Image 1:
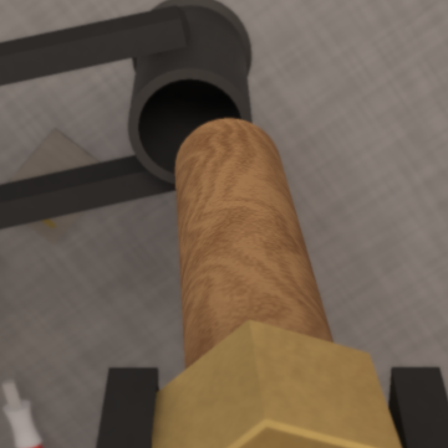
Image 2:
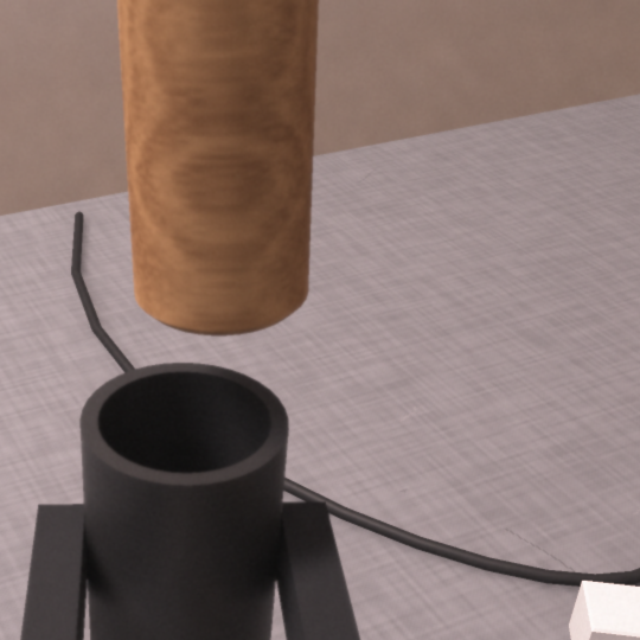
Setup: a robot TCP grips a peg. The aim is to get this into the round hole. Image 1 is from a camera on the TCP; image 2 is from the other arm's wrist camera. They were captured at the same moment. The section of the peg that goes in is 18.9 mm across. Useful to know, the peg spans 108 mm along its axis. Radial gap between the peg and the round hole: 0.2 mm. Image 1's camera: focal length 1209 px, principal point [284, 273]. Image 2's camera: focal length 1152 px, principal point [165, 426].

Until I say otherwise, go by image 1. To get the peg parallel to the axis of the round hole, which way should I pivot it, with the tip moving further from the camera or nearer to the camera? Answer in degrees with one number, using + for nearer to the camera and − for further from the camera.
3
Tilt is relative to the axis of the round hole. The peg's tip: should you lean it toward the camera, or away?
toward
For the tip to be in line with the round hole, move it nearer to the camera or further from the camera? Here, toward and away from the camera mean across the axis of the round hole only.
nearer
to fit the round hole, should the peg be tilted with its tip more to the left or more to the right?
right
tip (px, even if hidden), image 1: [228, 167]
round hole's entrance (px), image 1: [190, 128]
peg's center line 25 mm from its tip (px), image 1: [236, 220]
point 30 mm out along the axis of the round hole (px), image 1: [189, 194]
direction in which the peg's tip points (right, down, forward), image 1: [-0.10, -0.42, 0.90]
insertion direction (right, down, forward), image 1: [-0.06, -0.46, 0.88]
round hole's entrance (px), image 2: [184, 419]
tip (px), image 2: [221, 299]
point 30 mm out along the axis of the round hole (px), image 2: [189, 165]
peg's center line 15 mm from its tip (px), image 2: [219, 168]
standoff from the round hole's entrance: 11.8 mm
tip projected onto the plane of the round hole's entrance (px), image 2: [217, 388]
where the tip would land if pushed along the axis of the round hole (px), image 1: [226, 142]
